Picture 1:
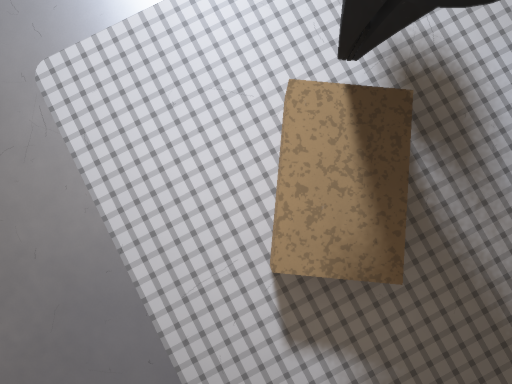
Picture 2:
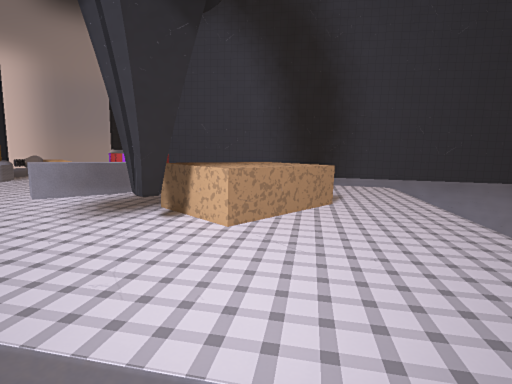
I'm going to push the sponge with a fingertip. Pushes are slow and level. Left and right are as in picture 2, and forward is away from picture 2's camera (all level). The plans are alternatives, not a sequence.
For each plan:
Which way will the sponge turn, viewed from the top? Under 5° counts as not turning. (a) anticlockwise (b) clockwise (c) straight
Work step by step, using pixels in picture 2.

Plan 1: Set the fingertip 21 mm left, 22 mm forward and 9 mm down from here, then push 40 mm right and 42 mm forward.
Center of mass: (253, 185)
Path: (124, 204) to (207, 195)
Looking along the push, its line passes 30 mm left of the center of mass.
Pushing on the left turns it clockwise.
Answer: b

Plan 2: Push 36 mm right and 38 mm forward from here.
Center of mass: (253, 185)
Path: (146, 195) to (228, 187)
The line of the push goes through the center of mass.
That leaves almost no lever to turn it.
Answer: c

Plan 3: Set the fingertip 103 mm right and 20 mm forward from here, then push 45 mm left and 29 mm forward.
Center of mass: (253, 185)
Path: (344, 195) to (263, 187)
The line of the push goes through the center of mass.
That leaves almost no lever to turn it.
Answer: c
